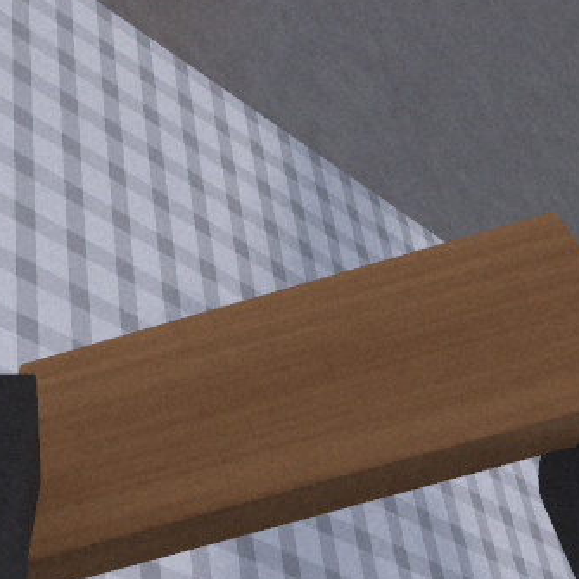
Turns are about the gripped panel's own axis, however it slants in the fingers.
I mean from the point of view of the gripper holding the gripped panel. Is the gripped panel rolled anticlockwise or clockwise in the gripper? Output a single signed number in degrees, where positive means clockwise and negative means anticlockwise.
-17.4

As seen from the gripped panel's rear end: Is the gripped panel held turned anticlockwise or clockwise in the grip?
anticlockwise

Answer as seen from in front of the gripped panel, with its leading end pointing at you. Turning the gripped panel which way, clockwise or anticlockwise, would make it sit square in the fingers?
anticlockwise

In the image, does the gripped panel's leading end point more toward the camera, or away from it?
away

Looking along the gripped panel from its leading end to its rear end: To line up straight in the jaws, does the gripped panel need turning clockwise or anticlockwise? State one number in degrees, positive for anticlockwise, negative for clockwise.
+17.4
